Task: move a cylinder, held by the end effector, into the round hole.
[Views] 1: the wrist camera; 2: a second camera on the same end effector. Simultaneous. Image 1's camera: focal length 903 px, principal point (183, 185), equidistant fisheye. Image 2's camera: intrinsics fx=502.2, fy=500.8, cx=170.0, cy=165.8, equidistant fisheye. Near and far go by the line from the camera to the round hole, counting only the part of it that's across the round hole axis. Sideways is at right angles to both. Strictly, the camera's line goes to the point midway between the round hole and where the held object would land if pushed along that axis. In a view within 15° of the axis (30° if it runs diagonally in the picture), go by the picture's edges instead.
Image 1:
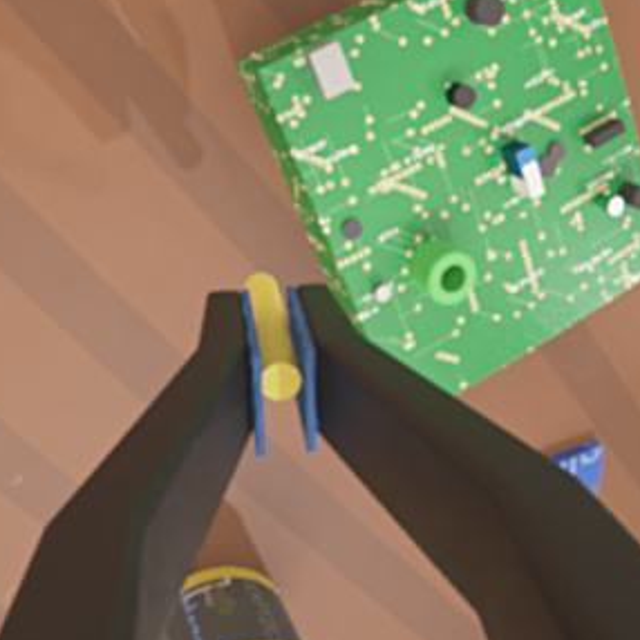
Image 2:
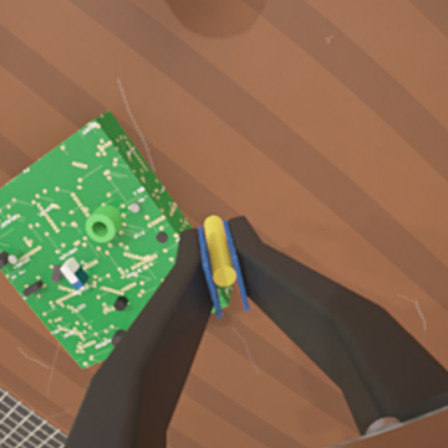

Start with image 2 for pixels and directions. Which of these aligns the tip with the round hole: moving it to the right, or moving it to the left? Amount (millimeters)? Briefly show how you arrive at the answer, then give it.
Tip at (213, 224), round hole at (99, 229)
Gap along the axis ≈ 0.8 mm
Pushed straight in, it lands at (213, 223)
Its miss has a component of 96.8 px to the right
Scale that way ≈ 2.67 px/mm
Offset = 96.8 / 2.67 = 36.3 mm
Final answer: Left, 36.3 mm
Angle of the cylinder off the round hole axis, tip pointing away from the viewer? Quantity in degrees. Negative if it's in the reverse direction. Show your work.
Tip at (213, 224)
30 mm back along its center line: (221, 259)
If it were straight, that would be at (201, 264)
The difference has a component of 12.7 px toward the viewer
At about 2.84 px/mm, that's 12.7 / 2.84 = 4.5 mm
Its back end leans asin(4.5 / 30) = 9° that way, so its tip points away from the viewer
Final answer: +9
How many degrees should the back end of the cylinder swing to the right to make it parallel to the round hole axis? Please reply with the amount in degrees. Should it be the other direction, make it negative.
-9
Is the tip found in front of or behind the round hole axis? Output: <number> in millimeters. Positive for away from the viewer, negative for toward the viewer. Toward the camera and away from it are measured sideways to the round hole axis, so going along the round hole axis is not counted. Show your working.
Image 2: tip at (213, 224), round hole at (99, 229)
Image 1: tip at (260, 288), round hole at (453, 278)
Let g be the gap along the axis, d the offset away from image 2's camera, and s the offset to the right in image 2
s ≈ 36.3 mm
In image 2 it looks -26.6 mm out along the axis: 0.53 g + 0.83 d - 0.15 s = -26.6
In image 1 it looks 23.0 mm across the axis (down is positive): -1.0 d - 0.08 s = 23.0
Solving: g = 0.7 mm, d = -25.9 mm
Final answer: -25.9
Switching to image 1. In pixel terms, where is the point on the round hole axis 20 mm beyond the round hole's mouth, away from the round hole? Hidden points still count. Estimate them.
(499, 309)
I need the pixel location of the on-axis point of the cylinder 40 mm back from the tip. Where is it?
(279, 377)
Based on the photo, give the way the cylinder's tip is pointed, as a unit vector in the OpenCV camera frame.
[0.00, -0.25, 0.97]
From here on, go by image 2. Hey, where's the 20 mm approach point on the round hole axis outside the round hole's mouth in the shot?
(81, 252)
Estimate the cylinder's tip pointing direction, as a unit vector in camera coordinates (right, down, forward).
[0.00, -0.25, 0.97]
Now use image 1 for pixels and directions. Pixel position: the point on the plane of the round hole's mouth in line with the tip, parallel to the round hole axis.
(259, 287)
